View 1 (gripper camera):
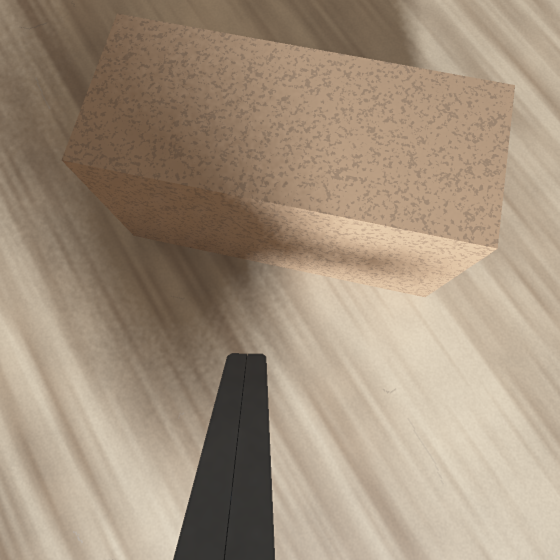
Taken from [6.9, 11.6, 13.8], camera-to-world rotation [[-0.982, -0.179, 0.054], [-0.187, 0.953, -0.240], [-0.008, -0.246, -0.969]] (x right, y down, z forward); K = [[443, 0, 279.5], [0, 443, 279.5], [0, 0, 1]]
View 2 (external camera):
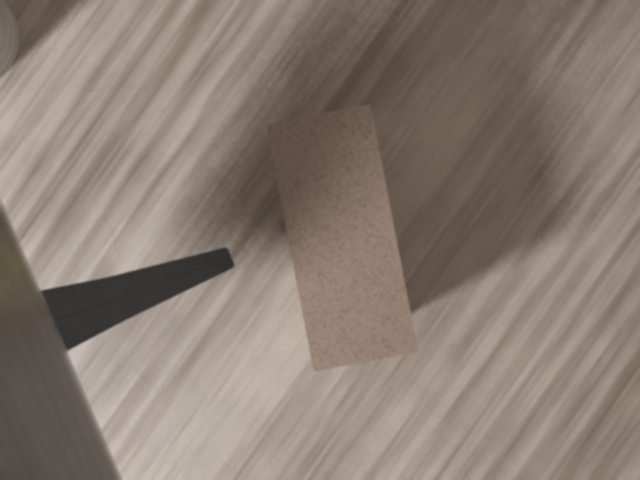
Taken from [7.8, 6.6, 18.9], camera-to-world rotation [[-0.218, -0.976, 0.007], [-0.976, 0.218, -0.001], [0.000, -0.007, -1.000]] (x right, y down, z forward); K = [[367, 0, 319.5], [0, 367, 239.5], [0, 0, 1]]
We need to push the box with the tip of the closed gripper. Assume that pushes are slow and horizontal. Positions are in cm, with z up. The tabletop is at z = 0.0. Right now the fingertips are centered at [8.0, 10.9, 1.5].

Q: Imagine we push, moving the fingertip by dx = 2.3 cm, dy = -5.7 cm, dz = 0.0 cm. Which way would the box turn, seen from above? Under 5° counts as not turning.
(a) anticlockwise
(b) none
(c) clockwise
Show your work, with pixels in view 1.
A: The push goes from [247, 359] to [213, 161].
In view 1, it goes mostly up.
The center of mass is at [290, 173]. Projected to the push's height, it's at [290, 188].
The push's line passes left of the center of mass.
Pushing up, left of the center of mass, turns it clockwise.
Answer: c

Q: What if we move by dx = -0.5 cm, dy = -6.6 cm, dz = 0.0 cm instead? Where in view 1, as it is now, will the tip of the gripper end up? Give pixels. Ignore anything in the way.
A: [308, 150]
